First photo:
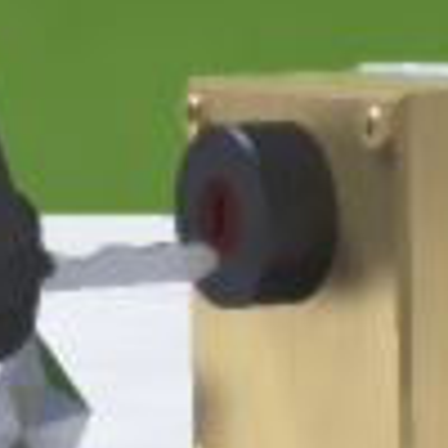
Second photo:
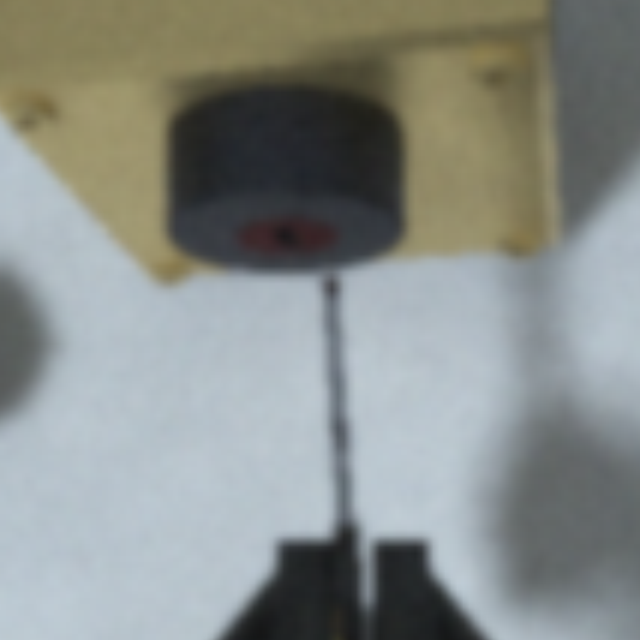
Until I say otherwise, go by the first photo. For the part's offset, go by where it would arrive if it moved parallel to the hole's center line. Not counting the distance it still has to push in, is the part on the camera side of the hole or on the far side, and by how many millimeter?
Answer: On the camera side, 3 mm.

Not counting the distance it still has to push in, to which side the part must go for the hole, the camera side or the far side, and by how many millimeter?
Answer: To the far side, 3 mm.

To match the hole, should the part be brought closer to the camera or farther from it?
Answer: Farther

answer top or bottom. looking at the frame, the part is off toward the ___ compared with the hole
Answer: bottom
